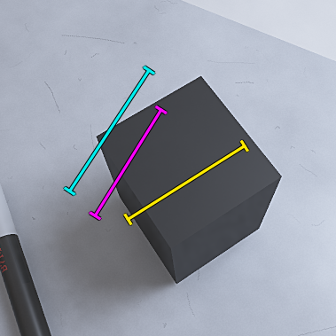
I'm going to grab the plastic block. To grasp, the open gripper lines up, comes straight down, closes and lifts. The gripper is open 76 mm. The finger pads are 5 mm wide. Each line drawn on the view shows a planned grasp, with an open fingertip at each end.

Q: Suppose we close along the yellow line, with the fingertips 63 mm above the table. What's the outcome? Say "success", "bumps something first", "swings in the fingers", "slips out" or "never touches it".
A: success
